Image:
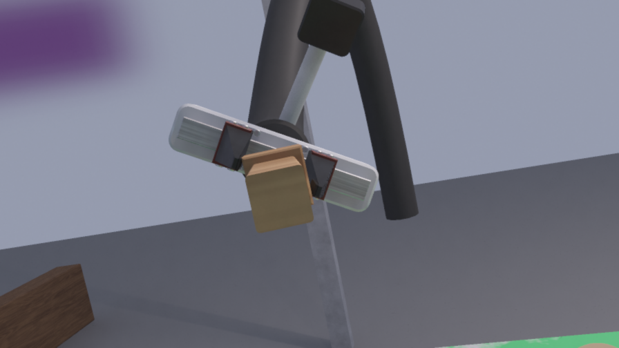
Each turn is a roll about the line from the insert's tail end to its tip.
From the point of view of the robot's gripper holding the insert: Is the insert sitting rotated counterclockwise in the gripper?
No
